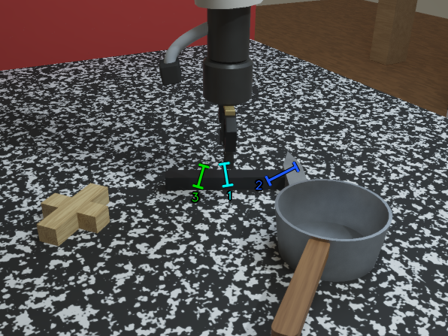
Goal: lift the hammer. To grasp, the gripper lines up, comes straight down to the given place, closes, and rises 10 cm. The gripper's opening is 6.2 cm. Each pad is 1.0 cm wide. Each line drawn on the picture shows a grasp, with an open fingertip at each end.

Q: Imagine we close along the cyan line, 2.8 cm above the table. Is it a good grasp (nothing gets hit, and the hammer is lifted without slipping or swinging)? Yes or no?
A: No
